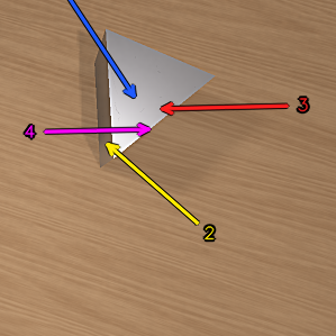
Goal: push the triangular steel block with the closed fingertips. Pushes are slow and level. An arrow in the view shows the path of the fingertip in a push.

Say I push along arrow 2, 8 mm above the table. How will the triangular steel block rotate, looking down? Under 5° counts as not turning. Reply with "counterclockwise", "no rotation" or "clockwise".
clockwise
